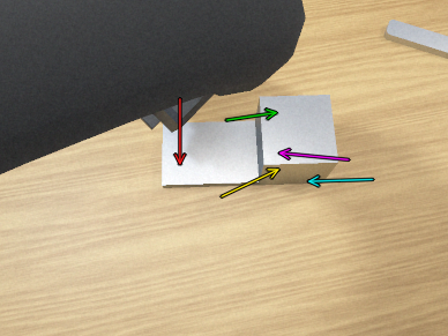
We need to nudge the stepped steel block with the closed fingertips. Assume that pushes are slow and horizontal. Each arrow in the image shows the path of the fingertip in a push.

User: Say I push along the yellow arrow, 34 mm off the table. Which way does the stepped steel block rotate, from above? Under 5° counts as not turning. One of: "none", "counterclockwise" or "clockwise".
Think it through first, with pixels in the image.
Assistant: The push goes from (221, 196) to (277, 169).
In the image, it goes mostly right.
The center of mass is at (275, 144).
The push's line passes below the center of mass.
Pushing right, below the center of mass, turns it counterclockwise.
Answer: counterclockwise
